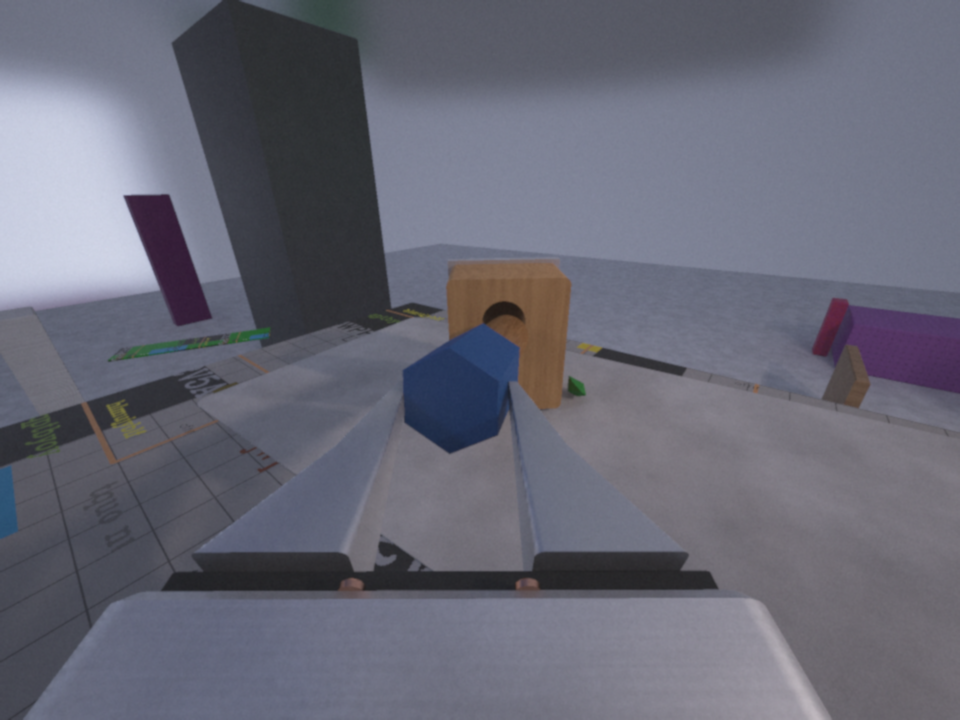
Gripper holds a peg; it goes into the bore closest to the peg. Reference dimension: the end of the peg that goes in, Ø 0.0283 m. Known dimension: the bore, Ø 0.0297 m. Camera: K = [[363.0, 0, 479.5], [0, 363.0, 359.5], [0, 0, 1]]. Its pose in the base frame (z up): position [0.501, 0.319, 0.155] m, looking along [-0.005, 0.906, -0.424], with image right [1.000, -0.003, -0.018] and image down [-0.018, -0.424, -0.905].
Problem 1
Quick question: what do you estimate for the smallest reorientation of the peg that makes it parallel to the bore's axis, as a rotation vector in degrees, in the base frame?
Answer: [10, 0, 14]
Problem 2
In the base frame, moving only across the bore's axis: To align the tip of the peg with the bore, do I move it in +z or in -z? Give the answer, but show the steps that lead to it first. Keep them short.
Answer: Move right ≈ -0.4 mm, along [0.98, 0.00, 0.19]
Move away from the camera ≈ -5.1 mm, along [0.19, 0.00, -0.98]
z: -0.4 × 0.19 + -5.1 × -0.98 = 4.9 mm
So: +z
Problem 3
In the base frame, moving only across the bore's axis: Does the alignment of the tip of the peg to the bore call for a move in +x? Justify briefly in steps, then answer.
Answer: Move right ≈ -0.4 mm, along [0.98, 0.00, 0.19]
Move away from the camera ≈ -5.1 mm, along [0.19, 0.00, -0.98]
x: -0.4 × 0.98 + -5.1 × 0.19 = -1.4 mm
So: No
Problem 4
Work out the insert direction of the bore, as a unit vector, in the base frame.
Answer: [0.00, 1.00, 0.00]
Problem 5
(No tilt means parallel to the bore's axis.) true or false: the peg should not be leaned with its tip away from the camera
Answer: true
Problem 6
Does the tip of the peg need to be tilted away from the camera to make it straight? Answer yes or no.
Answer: no
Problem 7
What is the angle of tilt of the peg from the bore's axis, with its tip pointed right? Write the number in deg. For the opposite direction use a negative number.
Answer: +11
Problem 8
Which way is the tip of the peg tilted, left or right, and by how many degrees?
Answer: Right, 11 degrees
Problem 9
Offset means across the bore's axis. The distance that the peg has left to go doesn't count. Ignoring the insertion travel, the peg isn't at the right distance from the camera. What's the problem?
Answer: It's too far from the camera.
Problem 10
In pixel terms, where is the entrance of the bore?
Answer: (503, 322)
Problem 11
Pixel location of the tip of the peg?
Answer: (507, 336)
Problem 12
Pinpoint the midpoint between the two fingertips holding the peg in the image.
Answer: (458, 386)
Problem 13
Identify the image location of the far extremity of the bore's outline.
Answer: (507, 342)
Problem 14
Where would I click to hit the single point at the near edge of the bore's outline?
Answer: (499, 301)
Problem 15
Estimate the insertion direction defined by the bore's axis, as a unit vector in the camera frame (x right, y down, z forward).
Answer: [0.00, -0.42, 0.91]
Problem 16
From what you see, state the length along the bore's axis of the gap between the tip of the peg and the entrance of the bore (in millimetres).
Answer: 13.4 mm
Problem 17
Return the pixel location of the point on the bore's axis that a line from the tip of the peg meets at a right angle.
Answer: (505, 329)
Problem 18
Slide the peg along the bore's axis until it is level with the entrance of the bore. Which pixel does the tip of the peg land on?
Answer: (505, 329)
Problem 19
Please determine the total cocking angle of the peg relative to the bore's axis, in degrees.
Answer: 17 deg
